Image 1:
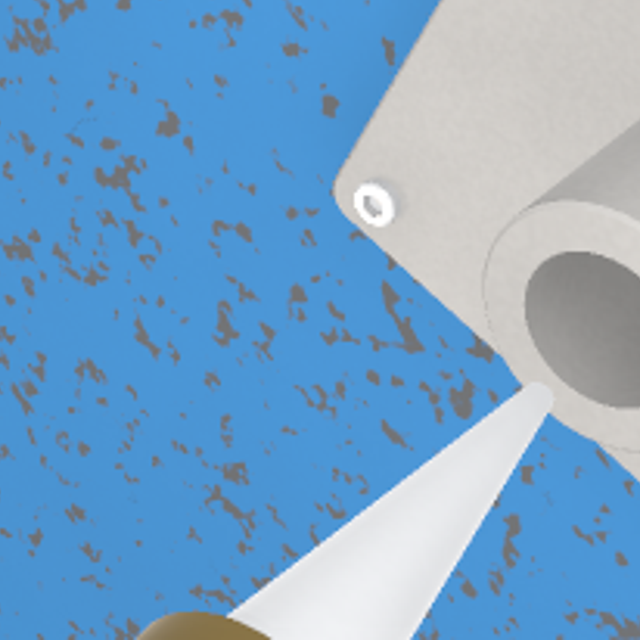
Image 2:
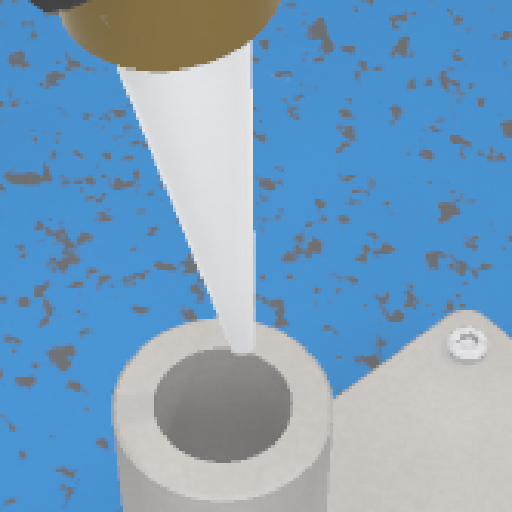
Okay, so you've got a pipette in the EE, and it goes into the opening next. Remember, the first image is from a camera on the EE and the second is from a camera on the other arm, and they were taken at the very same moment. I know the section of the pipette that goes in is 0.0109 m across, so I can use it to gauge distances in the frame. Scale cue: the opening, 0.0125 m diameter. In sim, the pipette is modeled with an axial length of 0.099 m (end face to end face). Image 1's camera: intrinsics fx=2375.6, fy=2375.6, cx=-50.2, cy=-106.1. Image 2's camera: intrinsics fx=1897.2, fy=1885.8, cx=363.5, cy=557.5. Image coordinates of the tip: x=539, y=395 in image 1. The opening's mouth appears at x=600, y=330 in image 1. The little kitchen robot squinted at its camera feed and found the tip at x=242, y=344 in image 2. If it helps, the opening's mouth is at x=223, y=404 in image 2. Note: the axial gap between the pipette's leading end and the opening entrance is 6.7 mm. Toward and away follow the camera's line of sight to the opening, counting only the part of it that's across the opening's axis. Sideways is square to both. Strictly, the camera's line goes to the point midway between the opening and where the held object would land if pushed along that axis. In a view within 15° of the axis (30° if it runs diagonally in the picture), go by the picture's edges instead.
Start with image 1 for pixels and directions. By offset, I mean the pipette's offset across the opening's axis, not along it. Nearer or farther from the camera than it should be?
farther
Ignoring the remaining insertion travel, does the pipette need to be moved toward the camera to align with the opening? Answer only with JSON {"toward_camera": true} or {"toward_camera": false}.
{"toward_camera": true}
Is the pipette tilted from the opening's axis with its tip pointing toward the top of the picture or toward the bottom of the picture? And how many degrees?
Up, 4 degrees
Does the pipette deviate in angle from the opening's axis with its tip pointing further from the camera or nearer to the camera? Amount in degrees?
Further, 5 degrees
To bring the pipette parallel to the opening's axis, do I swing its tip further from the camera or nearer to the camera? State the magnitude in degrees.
Nearer, 5 degrees
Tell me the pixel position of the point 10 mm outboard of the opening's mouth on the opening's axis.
x=528, y=393
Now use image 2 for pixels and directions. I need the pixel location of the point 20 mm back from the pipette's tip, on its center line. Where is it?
x=212, y=196
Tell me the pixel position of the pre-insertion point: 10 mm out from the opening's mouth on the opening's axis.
x=221, y=340
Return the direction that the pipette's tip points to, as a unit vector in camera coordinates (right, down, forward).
[0.06, 0.49, 0.87]
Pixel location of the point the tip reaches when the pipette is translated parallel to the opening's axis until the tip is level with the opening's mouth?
x=242, y=387
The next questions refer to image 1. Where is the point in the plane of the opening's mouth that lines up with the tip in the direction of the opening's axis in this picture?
x=587, y=353
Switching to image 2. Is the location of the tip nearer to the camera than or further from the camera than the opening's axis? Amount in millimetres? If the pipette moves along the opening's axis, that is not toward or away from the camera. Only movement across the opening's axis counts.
Further, 1.8 mm
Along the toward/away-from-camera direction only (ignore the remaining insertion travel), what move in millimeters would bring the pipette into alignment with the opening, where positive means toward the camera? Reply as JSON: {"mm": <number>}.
{"mm": 1.8}
